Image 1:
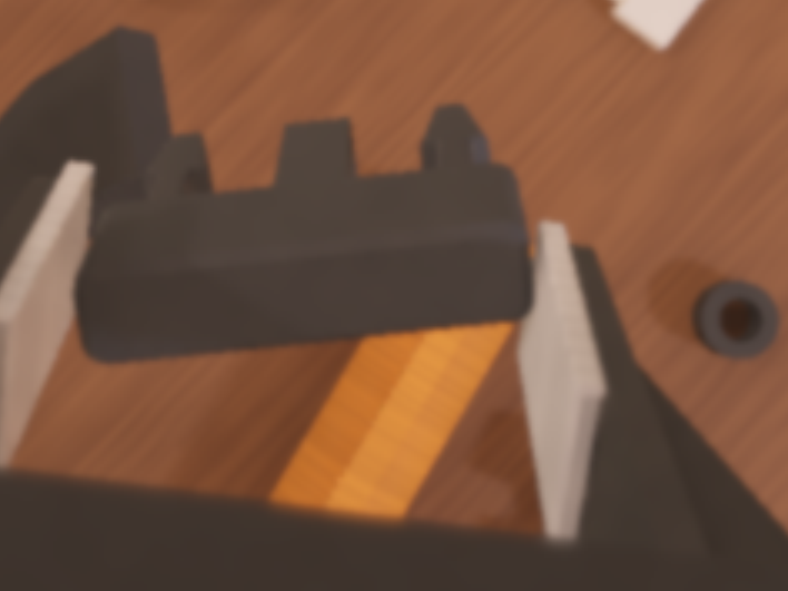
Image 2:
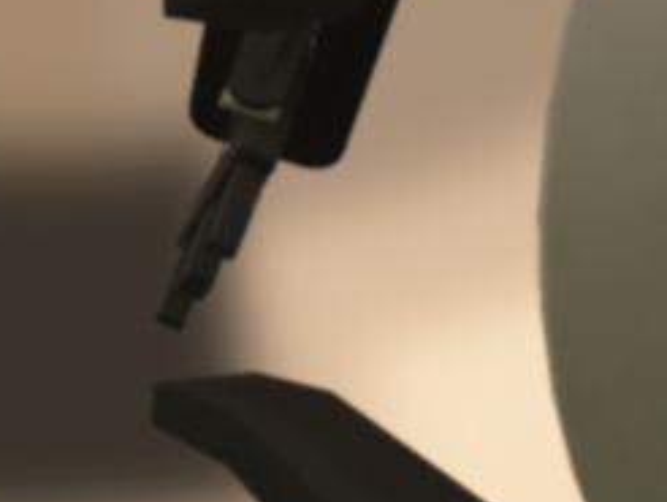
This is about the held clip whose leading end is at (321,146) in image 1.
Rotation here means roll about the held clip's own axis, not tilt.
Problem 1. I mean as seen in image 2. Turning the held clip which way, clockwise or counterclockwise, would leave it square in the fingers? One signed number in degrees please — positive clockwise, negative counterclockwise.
-14
